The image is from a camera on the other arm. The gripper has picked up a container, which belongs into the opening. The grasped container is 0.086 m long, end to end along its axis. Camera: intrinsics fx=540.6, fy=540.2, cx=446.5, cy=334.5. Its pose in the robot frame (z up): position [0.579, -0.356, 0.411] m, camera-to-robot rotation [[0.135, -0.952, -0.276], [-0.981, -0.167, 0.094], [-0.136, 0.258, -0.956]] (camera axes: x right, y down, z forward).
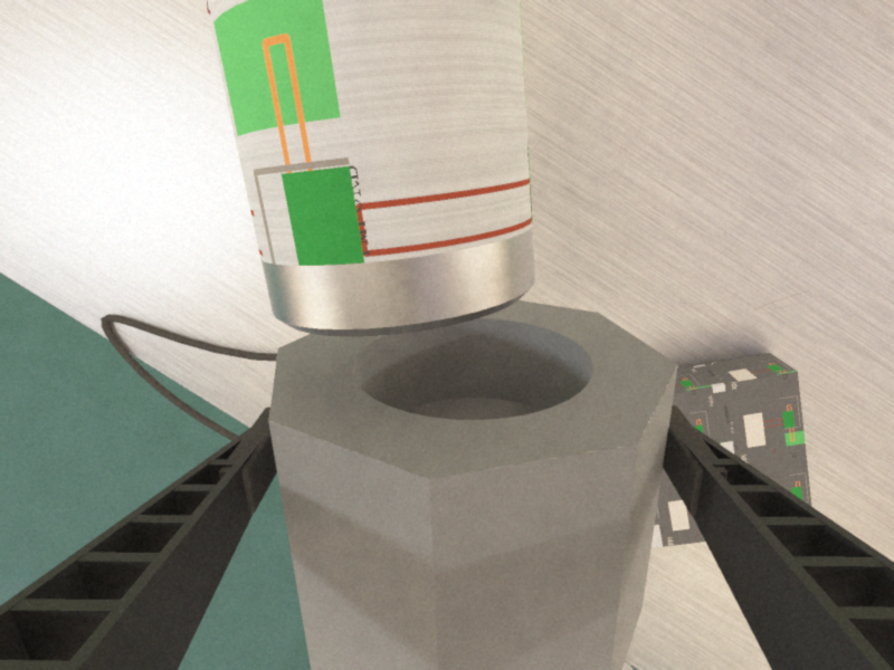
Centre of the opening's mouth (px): (471, 358)
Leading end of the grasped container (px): (406, 297)
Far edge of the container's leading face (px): (411, 274)
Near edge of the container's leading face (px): (397, 334)
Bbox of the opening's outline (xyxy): [353, 318, 593, 419]
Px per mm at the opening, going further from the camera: 1.7
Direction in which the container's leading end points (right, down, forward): [0.11, 0.95, 0.31]
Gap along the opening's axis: 18 mm
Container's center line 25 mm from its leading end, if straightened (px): (399, 176)
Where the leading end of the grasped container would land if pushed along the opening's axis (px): (410, 375)
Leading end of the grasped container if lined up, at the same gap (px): (471, 285)
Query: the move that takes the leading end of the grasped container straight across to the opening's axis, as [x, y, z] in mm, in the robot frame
[3.1, -12.7, -9.8]
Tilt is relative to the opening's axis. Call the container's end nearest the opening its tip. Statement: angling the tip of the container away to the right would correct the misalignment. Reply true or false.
false
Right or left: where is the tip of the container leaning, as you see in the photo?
right
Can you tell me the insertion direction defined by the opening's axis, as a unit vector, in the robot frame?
[-0.98, -0.15, -0.12]
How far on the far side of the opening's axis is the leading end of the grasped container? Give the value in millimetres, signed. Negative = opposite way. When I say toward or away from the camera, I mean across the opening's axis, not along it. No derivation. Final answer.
-8
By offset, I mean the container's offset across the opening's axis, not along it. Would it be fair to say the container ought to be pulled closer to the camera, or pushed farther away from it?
pushed
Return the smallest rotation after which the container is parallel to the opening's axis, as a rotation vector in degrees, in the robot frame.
[1, -3, -5]
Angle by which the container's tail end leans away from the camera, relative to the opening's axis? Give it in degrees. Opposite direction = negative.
4
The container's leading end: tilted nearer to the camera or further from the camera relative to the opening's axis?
Nearer
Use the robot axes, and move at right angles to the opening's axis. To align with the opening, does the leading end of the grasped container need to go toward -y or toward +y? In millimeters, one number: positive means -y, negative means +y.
13
